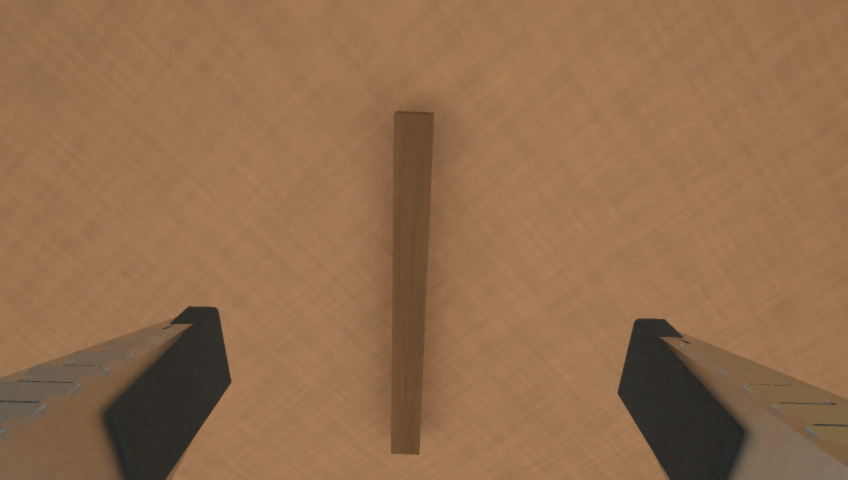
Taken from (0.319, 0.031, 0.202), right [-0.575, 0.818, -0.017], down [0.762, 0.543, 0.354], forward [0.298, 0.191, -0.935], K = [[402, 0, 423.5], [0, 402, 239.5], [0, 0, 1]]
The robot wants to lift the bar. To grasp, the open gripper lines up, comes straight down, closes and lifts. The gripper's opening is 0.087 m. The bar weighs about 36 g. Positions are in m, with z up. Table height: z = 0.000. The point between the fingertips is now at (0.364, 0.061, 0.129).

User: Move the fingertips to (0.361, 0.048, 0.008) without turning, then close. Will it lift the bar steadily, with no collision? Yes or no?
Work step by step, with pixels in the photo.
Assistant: Open fingertips: (322, 180) and (499, 185)
Their height above the table: 0.008 m
Way in: clear.
The fingers overlap it by 0.010 m from their tips.
Width at the pads: 0.017 m
Once gripped, the pads press on it head-on.
Weight: about 36 g
Center of mass: (409, 304), 0.067 m horizontally from the middle of where it's gripped
The pads can hold that.
Answer: Yes

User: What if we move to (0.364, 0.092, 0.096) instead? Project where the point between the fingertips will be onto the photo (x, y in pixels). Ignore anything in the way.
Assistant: (507, 334)

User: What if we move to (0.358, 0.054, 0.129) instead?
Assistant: (409, 314)

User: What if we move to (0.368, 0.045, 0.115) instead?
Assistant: (361, 293)

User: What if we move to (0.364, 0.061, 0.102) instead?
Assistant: (426, 293)

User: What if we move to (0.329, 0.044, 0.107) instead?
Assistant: (451, 156)

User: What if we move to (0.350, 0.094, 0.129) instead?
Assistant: (580, 382)
